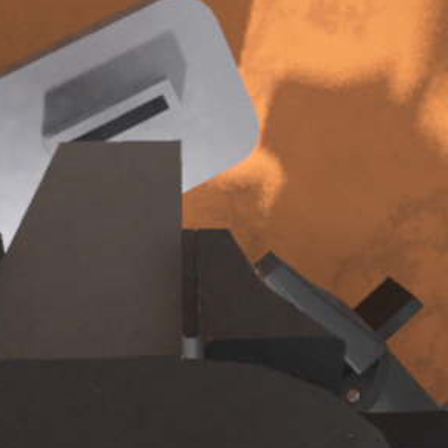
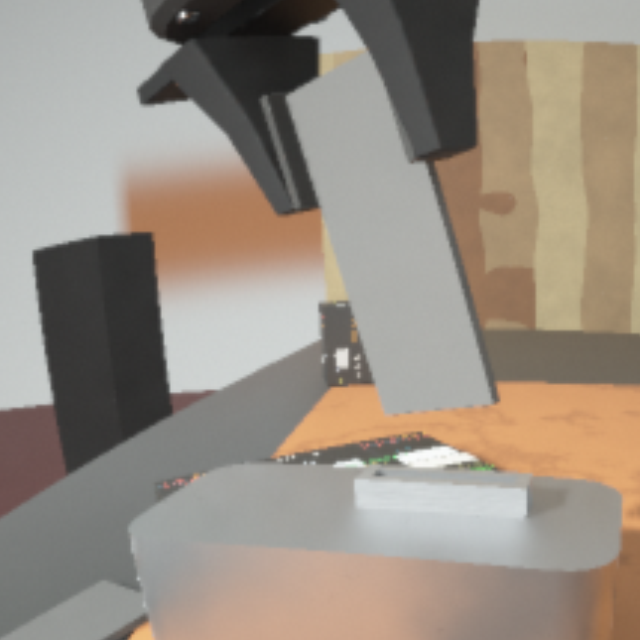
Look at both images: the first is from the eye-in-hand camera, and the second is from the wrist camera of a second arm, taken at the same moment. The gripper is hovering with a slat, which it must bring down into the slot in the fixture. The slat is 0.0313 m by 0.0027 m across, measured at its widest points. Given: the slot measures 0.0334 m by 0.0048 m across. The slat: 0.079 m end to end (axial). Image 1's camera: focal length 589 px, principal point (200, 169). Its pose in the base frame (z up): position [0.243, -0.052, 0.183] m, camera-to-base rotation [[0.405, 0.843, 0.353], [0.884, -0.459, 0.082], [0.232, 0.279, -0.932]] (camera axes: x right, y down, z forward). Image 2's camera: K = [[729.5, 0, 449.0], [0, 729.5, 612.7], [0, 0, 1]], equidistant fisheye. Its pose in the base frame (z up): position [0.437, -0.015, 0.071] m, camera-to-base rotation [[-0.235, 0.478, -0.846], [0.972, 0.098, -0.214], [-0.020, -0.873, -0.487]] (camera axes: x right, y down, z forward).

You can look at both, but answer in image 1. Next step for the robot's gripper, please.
Swing the slat's back end 11 degrees to the right and 8 degrees toward the top of the picture, pivoting on its tip. Roll it 23 degrees anticlockwise, as seen from its back end. Move the slat 1.3 mm toward the top of the picture. Then guide it straight in.
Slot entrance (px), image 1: (114, 127)
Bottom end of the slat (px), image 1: (121, 145)
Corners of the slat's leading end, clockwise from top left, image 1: (60, 141), (181, 139), (181, 149), (61, 151)
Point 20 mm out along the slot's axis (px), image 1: (121, 144)
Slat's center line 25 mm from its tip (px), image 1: (111, 188)
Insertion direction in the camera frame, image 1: [-0.23, -0.28, 0.93]
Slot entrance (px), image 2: (443, 475)
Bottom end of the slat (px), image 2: (439, 408)
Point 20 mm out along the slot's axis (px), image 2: (441, 390)
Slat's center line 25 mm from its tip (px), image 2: (408, 301)
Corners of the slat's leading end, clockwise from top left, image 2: (384, 416), (392, 412), (500, 401), (493, 405)
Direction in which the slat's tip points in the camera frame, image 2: [0.26, 0.85, 0.46]
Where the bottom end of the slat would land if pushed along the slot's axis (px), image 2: (441, 477)
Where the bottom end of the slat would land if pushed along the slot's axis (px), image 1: (115, 131)
